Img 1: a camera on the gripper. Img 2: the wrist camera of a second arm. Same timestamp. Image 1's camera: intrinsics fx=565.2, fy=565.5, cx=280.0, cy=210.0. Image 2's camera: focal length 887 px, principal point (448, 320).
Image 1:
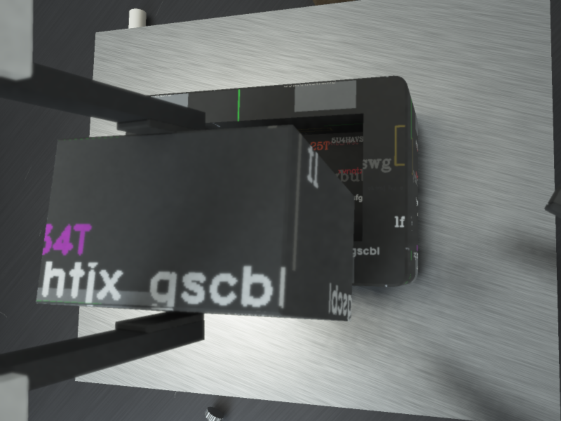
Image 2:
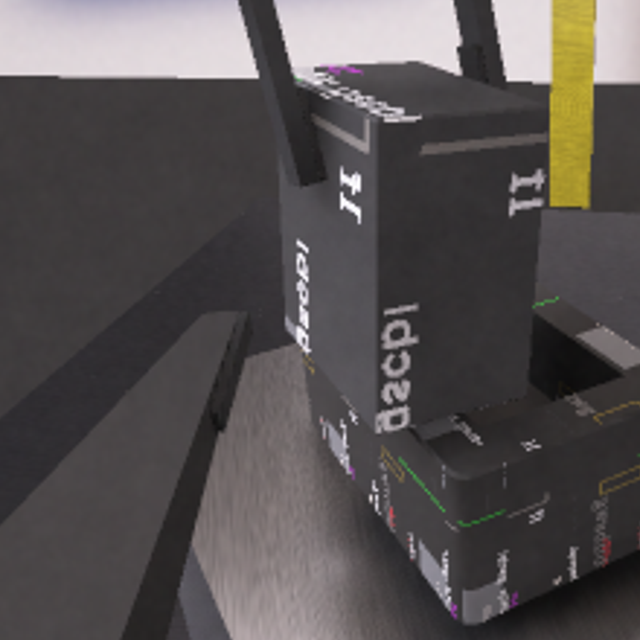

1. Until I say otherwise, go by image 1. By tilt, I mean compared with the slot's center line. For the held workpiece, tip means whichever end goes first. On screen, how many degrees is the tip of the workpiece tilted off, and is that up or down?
5°, down
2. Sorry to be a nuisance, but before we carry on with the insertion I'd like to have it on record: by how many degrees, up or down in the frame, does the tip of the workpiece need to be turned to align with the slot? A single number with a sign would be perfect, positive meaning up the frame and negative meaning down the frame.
+5°
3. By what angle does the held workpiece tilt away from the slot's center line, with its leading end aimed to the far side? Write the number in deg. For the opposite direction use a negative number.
-2
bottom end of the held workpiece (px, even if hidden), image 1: (264, 256)
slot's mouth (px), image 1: (272, 178)
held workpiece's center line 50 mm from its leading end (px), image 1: (192, 230)
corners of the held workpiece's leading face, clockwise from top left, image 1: (191, 202), (352, 199), (349, 319), (181, 310)
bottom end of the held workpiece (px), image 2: (398, 362)
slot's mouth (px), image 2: (489, 346)
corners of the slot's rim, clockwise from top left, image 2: (370, 321), (496, 285), (625, 375), (480, 428)
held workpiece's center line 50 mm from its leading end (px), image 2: (400, 161)
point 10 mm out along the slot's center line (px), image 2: (488, 312)
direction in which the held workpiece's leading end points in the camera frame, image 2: [-0.03, 0.91, 0.42]
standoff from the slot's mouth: 3.4 mm
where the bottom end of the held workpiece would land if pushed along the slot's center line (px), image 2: (399, 373)
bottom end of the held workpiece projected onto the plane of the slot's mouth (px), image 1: (268, 256)
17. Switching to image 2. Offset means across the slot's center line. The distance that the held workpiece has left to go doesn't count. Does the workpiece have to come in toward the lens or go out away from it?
out
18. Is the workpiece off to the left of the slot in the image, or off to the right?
It's off to the left.
